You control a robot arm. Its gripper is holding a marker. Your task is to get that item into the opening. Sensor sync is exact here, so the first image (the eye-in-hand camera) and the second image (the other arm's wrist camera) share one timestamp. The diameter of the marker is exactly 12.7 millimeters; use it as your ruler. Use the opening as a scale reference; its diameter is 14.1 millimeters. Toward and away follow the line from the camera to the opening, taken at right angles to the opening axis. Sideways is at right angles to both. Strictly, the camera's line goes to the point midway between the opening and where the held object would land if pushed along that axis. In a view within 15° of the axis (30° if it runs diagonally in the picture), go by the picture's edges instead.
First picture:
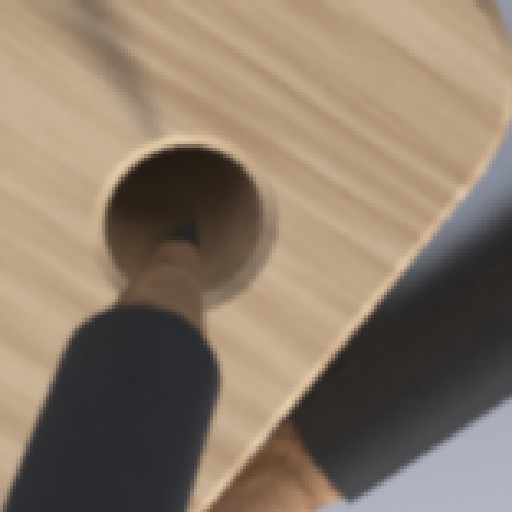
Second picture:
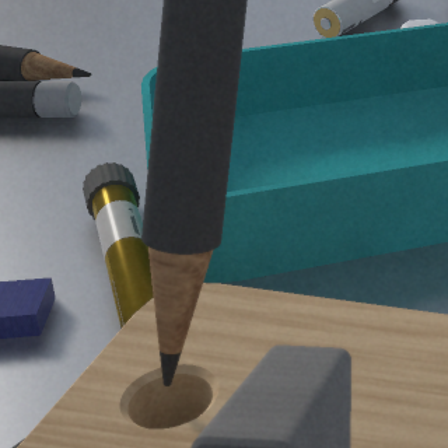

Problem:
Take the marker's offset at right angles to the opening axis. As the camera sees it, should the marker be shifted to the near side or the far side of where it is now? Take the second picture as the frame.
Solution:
the far side

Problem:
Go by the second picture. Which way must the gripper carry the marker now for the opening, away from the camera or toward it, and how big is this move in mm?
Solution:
Away from the camera, 1 mm.

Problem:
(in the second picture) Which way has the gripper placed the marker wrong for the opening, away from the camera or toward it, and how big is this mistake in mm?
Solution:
Toward the camera, 1 mm.

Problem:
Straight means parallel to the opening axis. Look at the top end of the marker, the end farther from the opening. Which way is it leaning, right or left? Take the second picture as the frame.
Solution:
Right

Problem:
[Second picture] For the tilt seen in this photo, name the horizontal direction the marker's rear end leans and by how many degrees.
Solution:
Right, 12.7°

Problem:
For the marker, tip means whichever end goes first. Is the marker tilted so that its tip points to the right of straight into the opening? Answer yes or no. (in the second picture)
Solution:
no

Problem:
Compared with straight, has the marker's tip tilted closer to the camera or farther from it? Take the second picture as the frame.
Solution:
Closer to the camera.

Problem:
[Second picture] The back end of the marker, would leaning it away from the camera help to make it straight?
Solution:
No
